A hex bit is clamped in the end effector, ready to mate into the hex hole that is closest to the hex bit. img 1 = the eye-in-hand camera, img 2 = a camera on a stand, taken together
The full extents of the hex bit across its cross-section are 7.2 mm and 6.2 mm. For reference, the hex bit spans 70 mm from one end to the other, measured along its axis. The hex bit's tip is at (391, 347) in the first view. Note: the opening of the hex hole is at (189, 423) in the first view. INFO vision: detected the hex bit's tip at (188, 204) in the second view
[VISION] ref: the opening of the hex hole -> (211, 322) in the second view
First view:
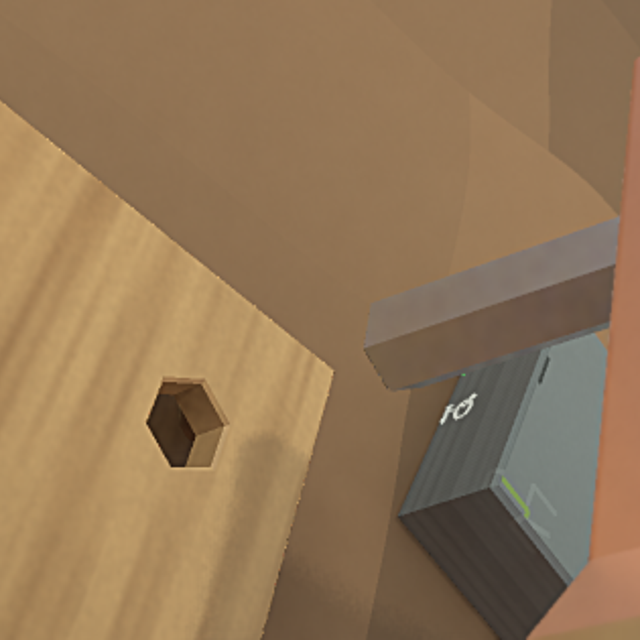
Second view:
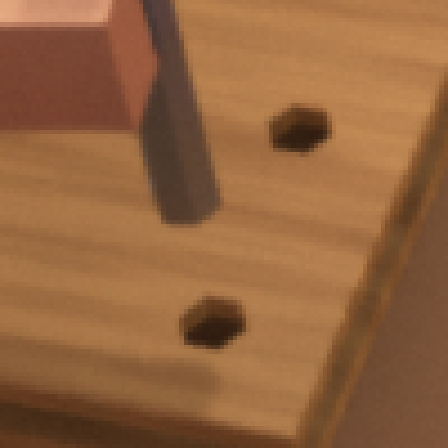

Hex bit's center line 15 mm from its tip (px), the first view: (574, 286)
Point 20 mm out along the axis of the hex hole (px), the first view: (402, 344)
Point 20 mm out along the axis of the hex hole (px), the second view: (186, 198)
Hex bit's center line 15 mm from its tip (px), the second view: (164, 108)
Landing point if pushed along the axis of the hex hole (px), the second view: (212, 322)
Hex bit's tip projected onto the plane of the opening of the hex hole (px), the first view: (189, 422)
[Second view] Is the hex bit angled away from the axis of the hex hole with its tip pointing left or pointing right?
Right
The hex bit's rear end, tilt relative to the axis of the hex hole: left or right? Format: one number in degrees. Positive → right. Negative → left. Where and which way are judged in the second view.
-2
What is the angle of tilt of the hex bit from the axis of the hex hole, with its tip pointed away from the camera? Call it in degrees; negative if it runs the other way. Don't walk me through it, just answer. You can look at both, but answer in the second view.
0
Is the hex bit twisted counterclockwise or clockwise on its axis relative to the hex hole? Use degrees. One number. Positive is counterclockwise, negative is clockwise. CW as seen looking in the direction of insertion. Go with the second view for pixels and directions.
7
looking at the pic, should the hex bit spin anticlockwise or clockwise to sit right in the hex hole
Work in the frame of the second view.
clockwise
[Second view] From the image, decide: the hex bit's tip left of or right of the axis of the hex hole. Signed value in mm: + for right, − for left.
0.1
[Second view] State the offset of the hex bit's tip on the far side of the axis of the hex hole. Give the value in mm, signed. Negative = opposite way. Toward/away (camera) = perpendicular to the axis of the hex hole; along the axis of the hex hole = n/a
0.0
